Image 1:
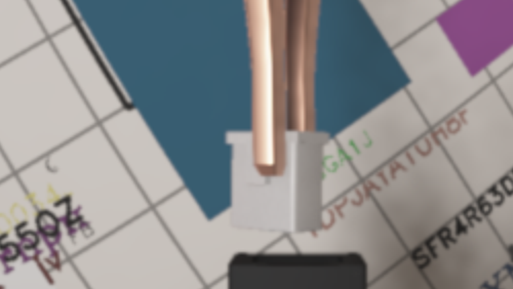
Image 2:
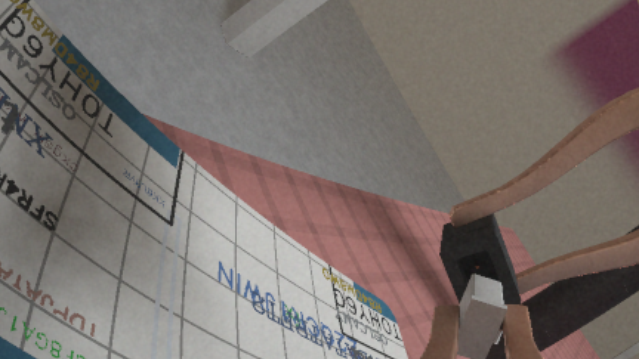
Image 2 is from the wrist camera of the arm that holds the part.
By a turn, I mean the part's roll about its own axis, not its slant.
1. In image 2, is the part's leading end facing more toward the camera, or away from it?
away
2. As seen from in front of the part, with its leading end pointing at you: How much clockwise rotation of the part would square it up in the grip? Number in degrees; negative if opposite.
20
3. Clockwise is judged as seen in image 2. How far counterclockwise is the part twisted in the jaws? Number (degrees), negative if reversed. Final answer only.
-20
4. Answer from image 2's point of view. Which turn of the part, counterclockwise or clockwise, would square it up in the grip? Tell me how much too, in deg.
counterclockwise, 20 deg
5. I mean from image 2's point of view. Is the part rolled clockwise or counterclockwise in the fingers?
clockwise
